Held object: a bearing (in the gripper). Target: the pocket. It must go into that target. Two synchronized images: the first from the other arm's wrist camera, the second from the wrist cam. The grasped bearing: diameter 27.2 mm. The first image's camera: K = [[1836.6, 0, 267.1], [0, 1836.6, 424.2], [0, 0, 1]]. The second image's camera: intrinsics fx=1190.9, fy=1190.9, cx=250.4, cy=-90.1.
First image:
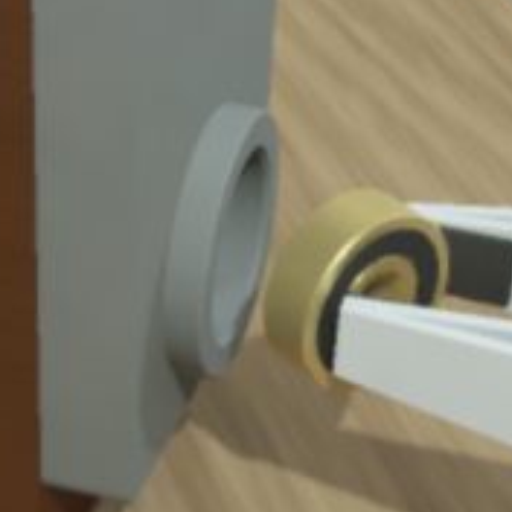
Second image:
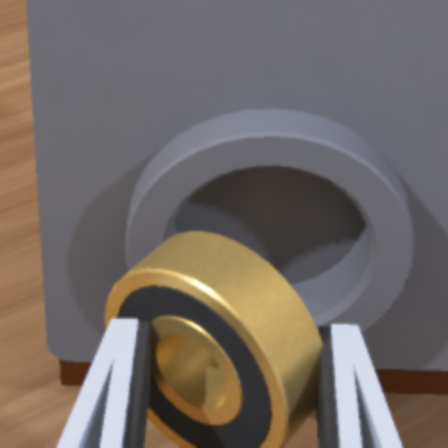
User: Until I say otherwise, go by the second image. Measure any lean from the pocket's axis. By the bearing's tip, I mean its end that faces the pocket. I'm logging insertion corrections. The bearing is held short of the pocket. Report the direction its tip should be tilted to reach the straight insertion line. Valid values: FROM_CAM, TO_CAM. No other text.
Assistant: TO_CAM
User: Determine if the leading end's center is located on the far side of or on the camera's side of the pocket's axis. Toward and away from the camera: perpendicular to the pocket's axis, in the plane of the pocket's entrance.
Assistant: Camera's side
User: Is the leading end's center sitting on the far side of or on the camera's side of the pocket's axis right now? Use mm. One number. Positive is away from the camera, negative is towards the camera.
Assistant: -1.1
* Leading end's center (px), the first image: (337, 278)
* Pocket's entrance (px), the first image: (242, 246)
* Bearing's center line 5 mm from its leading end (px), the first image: (361, 293)
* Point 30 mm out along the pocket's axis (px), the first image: (446, 287)
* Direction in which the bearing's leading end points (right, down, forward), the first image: [-0.65, -0.48, 0.59]
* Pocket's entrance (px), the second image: (269, 253)
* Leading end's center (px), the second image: (232, 329)
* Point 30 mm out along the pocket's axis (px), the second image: (271, 434)
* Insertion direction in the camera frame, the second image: [0.01, -0.42, 0.91]
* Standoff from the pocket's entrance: 15.1 mm
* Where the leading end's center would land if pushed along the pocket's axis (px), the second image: (234, 246)
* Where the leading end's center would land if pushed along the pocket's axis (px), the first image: (233, 256)
